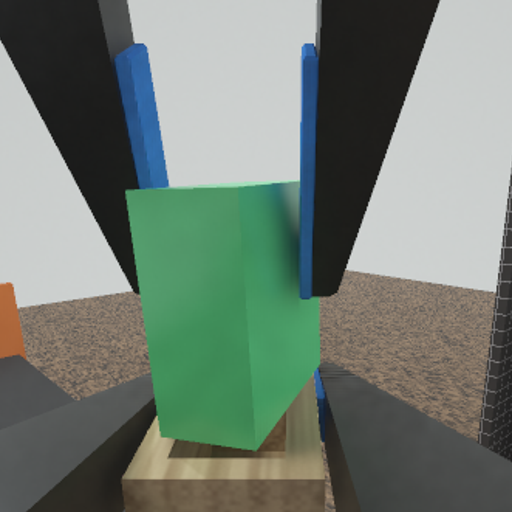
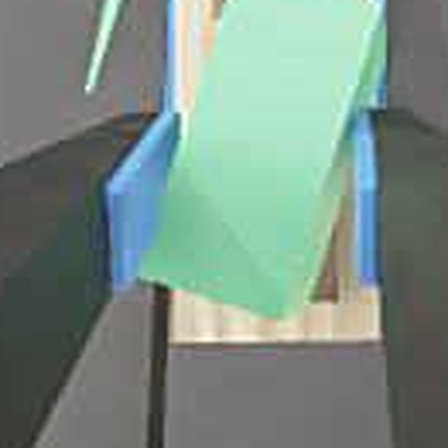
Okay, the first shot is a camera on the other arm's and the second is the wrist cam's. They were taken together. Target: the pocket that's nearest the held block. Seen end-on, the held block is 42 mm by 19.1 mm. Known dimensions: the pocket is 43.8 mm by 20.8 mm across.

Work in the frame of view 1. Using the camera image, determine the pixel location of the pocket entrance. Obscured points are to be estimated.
[238, 403]
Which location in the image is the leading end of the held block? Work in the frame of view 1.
[252, 395]
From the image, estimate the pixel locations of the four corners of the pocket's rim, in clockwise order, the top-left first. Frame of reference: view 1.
[206, 366], [287, 366], [285, 458], [167, 458]
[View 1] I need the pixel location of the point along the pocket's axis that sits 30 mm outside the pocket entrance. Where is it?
[233, 265]
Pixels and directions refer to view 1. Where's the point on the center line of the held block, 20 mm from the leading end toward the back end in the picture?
[245, 305]
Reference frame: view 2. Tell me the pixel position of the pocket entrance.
[273, 168]
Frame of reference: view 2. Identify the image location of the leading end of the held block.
[291, 167]
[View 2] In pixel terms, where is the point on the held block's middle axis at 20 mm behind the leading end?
[279, 155]
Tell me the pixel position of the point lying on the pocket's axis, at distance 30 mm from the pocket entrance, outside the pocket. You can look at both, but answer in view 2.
[259, 149]
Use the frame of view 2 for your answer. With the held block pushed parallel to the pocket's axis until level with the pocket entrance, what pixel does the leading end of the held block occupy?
[291, 168]
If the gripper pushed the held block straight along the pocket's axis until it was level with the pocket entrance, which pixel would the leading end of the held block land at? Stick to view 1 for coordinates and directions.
[252, 404]
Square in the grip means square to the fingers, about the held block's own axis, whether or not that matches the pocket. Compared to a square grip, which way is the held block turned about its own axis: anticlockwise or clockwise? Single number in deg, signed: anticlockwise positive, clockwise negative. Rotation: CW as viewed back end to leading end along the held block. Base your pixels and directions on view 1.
-18.4
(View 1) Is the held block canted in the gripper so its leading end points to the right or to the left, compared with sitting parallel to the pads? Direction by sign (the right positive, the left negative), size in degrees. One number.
2.2
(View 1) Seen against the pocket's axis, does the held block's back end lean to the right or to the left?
Left
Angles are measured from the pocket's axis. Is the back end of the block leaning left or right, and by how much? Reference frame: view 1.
Left, 2.2°
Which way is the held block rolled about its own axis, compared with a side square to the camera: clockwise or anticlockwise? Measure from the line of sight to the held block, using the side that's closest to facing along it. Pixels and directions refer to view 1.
Clockwise
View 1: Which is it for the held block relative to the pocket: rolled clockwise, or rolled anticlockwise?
Clockwise
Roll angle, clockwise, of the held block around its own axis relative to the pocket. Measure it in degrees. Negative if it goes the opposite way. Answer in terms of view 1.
18.4
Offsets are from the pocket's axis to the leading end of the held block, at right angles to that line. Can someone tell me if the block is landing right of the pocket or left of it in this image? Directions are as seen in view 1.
It's landing right of it.
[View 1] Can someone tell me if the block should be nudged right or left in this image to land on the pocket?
It should be nudged left.
